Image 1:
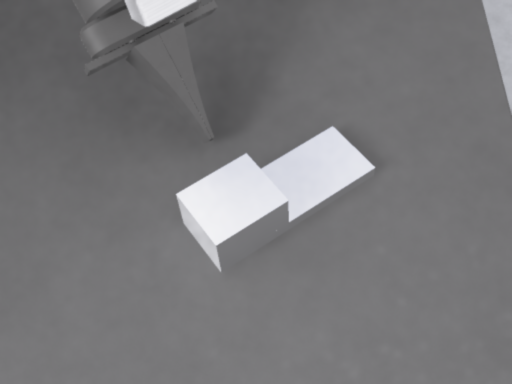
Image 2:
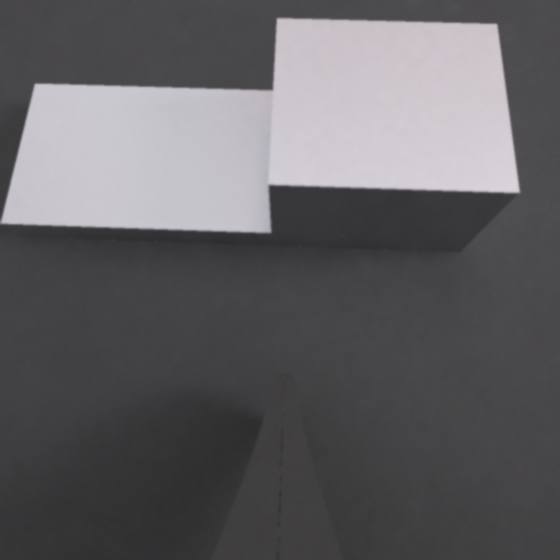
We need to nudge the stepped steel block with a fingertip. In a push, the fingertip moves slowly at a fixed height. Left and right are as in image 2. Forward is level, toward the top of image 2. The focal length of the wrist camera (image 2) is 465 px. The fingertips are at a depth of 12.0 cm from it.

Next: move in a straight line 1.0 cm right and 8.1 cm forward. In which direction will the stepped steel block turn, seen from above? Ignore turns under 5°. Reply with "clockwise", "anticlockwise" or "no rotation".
no rotation

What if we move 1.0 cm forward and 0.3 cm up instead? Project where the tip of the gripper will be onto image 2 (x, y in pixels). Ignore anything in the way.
[283, 353]

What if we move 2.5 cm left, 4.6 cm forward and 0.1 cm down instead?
[195, 233]

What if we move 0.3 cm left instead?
[273, 395]
